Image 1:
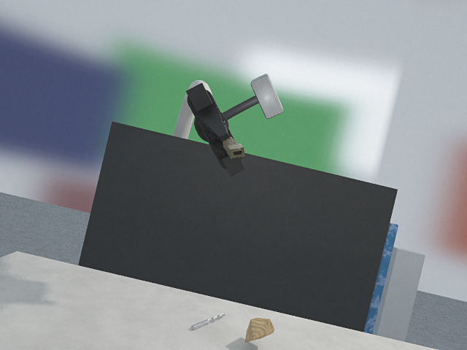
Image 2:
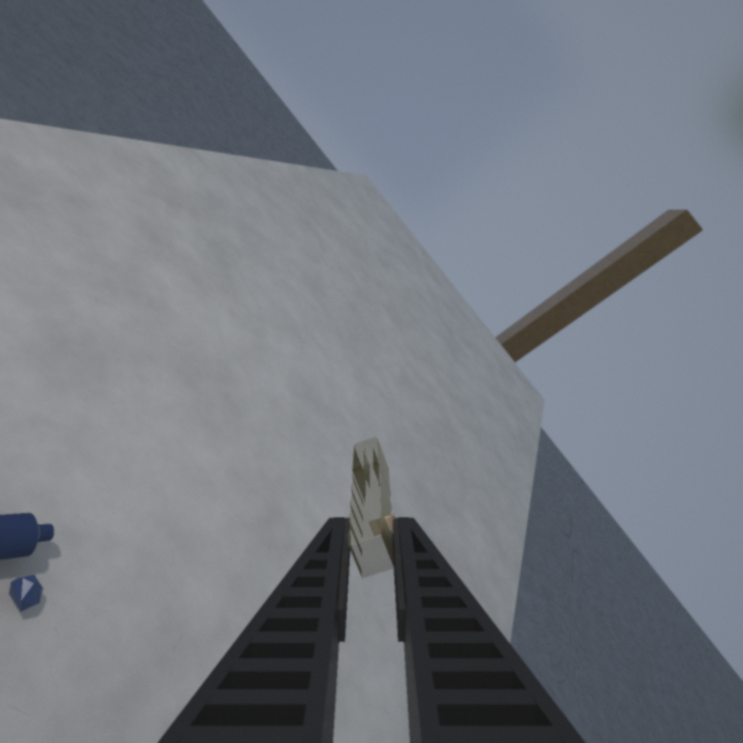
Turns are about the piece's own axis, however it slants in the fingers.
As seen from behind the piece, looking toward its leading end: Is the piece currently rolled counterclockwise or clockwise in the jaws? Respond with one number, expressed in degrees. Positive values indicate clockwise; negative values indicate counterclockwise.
-19
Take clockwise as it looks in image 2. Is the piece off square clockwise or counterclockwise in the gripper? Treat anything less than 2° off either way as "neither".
counterclockwise
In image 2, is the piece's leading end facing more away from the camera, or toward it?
away
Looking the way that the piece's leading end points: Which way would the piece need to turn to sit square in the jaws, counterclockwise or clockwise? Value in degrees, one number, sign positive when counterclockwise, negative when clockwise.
-19
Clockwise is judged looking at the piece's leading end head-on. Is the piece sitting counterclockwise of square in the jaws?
no
